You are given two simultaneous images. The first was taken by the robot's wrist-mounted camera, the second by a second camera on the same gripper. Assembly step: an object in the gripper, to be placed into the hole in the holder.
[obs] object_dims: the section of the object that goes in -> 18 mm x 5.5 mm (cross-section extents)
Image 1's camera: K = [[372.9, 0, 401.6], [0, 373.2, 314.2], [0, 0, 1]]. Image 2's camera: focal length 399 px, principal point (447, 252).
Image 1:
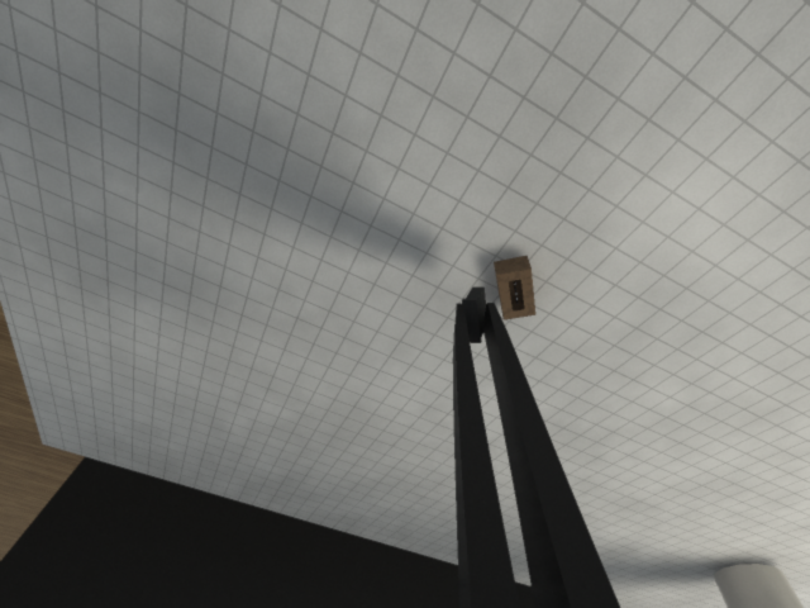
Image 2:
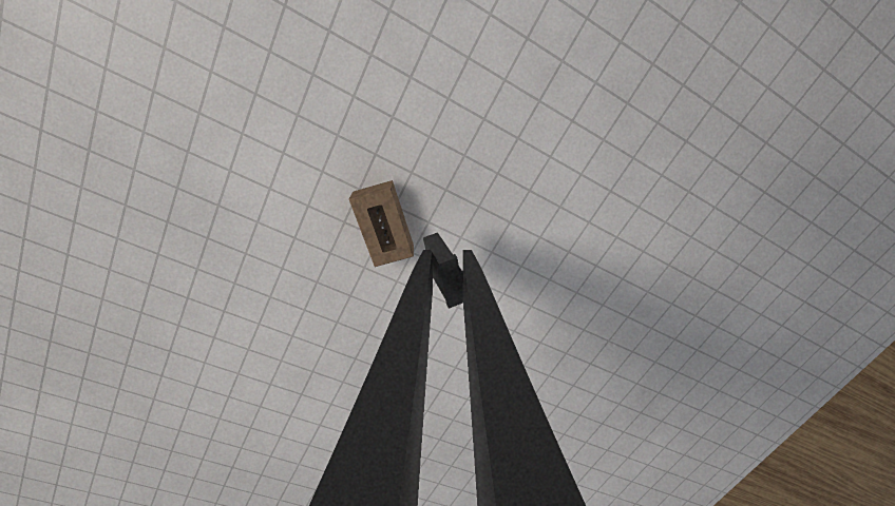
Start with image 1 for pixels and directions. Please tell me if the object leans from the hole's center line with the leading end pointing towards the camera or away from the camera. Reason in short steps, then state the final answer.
Leading end at (480, 305)
10 mm back along its center line: (475, 315)
If it were straight, that would be at (481, 319)
The difference has a component of 4.8 px towards the camera
At about 1.82 px/mm, that's 4.8 / 1.82 = 2.6 mm
Its tail end leans asin(2.6 / 10) = 15° that way, so its leading end points away from the camera
Answer: Away
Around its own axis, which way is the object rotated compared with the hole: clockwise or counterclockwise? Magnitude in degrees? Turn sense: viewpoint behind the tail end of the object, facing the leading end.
3° clockwise
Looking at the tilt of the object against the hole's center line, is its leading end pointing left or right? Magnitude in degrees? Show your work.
Leading end at (480, 305)
10 mm back along its center line: (475, 315)
If it were straight, that would be at (481, 319)
The difference has a component of 5.6 px left
At about 2.39 px/mm, that's 5.6 / 2.39 = 2.3 mm
Its tail end leans asin(2.3 / 10) = 13° that way, so its leading end points right
Answer: 13° right
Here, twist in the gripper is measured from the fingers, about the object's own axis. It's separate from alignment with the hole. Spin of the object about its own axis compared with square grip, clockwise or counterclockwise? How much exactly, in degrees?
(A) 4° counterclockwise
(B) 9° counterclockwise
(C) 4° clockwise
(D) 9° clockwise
B
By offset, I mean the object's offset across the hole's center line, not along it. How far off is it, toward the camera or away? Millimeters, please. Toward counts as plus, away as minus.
+9.6 mm
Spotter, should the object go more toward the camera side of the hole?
No
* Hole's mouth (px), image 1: (516, 295)
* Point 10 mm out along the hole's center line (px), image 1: (519, 308)
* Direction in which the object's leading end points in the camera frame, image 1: [0.38, -0.43, 0.82]
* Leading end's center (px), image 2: (434, 255)
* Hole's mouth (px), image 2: (382, 229)
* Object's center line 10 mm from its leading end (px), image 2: (445, 271)
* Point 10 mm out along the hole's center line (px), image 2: (380, 239)
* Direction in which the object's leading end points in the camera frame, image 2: [-0.36, -0.54, 0.76]
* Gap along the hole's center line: 14.7 mm
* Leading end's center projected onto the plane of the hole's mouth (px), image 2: (433, 239)
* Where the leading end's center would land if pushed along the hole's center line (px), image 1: (478, 286)
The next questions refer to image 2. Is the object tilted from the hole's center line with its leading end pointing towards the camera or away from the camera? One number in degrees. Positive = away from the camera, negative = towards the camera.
-10
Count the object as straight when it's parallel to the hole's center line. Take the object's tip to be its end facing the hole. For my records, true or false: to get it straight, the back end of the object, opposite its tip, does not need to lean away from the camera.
True
